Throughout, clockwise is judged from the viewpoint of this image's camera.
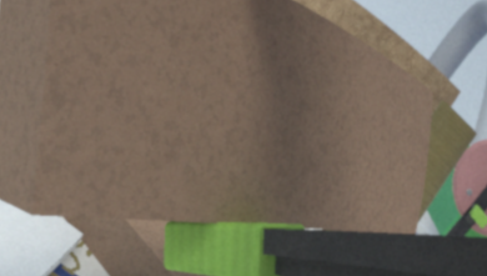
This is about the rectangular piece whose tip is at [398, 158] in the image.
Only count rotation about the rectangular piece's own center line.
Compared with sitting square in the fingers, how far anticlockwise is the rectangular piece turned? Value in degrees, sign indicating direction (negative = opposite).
-12
